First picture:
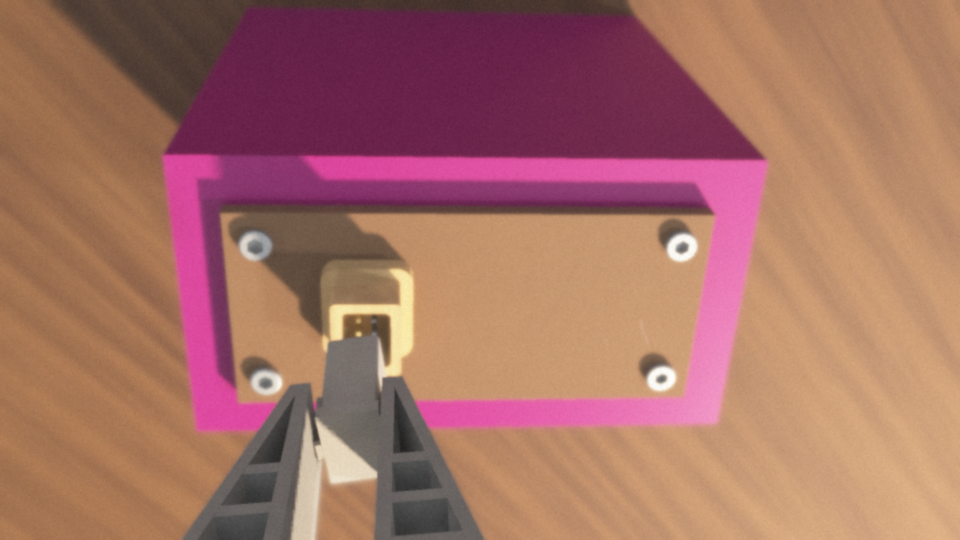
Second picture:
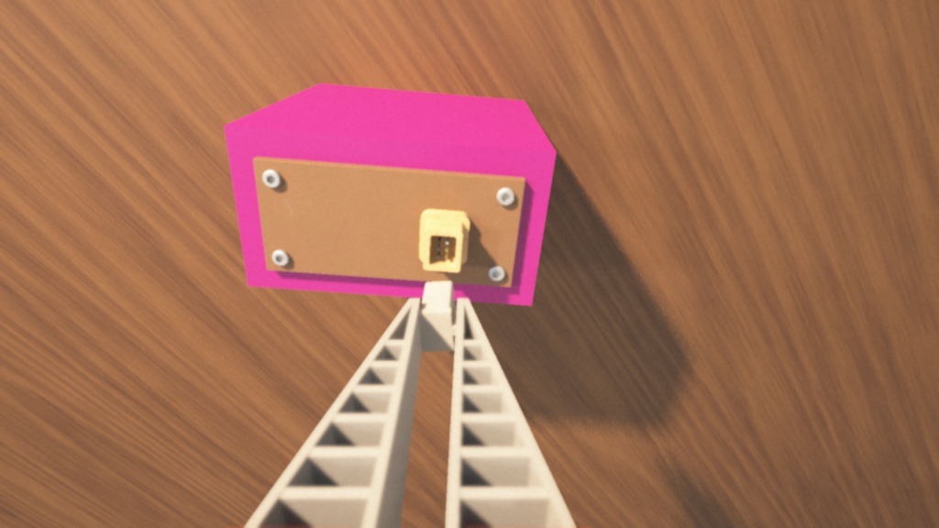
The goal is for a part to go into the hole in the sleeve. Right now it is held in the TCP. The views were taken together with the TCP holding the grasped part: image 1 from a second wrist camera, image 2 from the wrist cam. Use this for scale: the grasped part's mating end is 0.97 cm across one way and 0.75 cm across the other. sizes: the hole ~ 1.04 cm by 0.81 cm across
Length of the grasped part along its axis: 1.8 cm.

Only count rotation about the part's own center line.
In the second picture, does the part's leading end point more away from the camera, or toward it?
Away
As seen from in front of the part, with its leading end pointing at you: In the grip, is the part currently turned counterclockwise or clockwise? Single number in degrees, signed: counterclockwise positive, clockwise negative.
-4
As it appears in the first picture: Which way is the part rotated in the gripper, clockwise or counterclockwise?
Counterclockwise
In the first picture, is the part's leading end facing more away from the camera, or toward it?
Away
